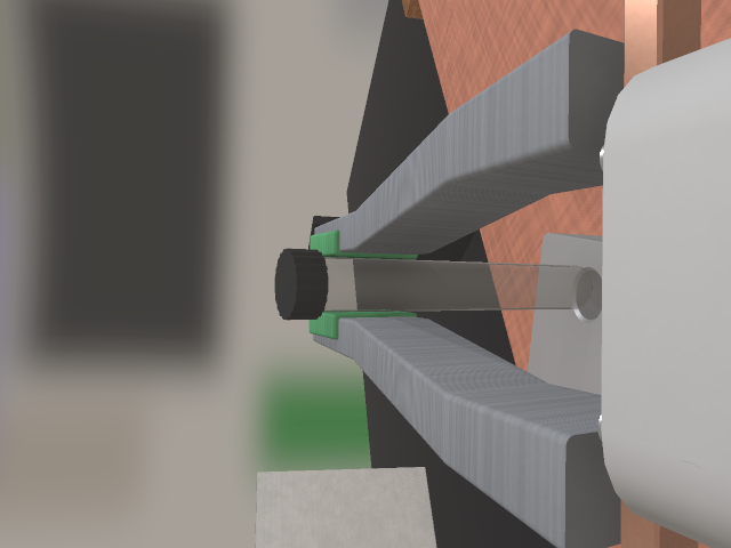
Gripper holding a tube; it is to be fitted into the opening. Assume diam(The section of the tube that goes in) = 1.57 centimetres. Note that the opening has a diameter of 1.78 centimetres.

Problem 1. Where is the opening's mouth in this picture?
[587, 294]

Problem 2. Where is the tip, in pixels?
[576, 287]

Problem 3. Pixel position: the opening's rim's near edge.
[602, 295]

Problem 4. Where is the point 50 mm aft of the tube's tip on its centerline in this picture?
[462, 286]

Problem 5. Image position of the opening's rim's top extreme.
[587, 270]

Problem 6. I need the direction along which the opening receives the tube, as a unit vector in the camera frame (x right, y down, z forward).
[0.98, 0.04, 0.20]

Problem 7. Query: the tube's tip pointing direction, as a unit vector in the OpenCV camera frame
[0.90, 0.02, 0.44]

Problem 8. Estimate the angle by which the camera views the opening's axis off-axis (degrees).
57°

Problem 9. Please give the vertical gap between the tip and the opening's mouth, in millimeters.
4 mm

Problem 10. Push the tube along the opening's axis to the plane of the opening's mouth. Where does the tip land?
[585, 287]

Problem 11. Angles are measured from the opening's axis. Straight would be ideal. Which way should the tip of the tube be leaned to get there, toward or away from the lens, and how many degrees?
Toward the lens, 15°

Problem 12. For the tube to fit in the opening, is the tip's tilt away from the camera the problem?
Yes

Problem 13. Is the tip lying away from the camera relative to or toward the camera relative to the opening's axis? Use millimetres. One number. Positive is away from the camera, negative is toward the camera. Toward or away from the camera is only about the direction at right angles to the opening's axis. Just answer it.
1

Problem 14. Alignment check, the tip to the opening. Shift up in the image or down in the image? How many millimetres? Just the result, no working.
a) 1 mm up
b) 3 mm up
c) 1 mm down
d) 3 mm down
d

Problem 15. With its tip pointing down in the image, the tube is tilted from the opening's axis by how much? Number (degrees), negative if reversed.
-1
